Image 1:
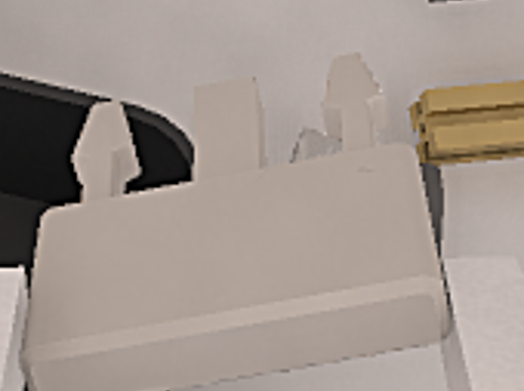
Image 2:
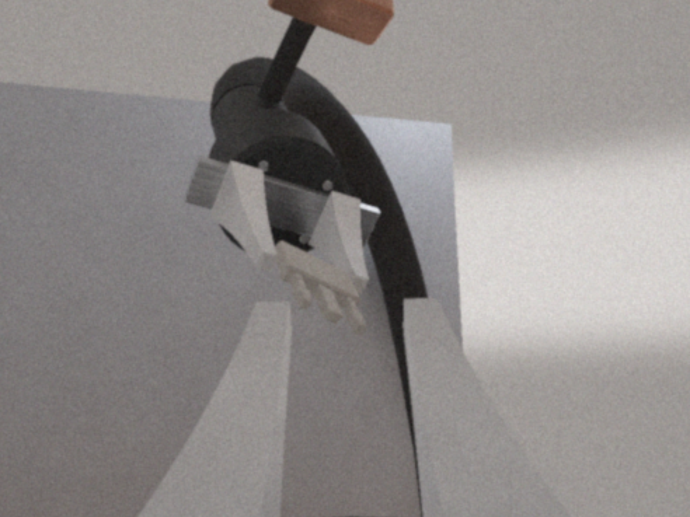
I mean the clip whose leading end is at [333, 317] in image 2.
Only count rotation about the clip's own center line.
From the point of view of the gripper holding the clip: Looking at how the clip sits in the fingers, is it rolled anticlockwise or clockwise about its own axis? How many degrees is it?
Anticlockwise, 11°
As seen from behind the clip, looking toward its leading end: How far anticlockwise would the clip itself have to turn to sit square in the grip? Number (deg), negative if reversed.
-11
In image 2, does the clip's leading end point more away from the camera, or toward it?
Toward
